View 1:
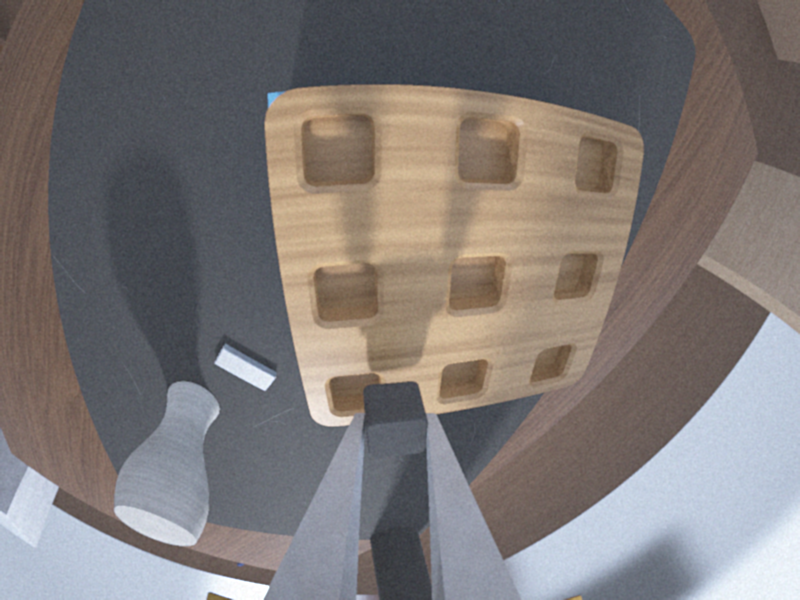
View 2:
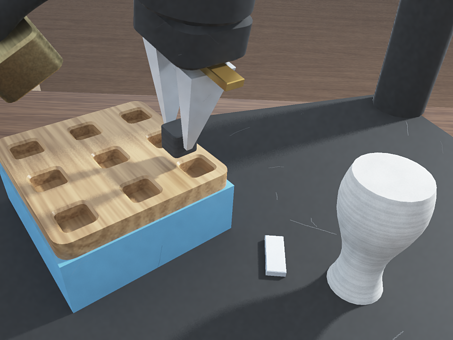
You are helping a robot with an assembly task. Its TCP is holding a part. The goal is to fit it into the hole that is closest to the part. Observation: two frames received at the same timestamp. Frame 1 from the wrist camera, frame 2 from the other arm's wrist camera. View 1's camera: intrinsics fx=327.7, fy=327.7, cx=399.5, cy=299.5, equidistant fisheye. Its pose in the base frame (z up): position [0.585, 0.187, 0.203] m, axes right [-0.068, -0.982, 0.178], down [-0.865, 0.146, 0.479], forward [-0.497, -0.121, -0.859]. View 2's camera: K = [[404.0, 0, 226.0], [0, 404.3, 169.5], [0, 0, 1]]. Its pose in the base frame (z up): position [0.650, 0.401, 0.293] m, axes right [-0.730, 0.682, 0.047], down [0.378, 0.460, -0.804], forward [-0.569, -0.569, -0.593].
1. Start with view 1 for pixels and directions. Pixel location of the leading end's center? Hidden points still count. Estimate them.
(391, 401)
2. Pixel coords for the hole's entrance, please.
(356, 396)
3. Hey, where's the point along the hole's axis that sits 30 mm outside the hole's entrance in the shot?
(363, 450)
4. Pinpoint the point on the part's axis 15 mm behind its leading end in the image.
(395, 429)
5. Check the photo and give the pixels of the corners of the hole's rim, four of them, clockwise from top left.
(327, 380), (381, 375), (382, 410), (334, 415)
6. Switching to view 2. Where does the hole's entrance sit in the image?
(196, 165)
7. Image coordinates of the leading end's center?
(179, 148)
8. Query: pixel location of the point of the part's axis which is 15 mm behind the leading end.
(179, 132)
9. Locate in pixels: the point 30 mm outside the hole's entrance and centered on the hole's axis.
(196, 134)
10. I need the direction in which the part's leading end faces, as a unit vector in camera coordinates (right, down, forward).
[-0.08, 0.78, 0.62]
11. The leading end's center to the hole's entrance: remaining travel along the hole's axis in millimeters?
11.9 mm
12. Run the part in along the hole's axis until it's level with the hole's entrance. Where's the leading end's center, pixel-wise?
(179, 160)
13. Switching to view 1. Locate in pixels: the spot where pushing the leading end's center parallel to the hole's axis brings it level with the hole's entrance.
(387, 381)
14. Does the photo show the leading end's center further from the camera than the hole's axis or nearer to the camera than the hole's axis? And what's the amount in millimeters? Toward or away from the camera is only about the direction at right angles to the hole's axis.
6.3 mm nearer
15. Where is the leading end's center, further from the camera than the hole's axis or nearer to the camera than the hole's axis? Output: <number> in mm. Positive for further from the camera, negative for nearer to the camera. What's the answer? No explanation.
-6.3
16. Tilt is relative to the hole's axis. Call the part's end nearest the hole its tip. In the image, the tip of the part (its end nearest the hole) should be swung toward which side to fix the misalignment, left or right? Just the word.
left
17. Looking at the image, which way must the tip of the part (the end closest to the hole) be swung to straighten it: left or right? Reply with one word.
left
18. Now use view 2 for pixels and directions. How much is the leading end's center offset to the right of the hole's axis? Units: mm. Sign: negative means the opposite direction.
-13.8
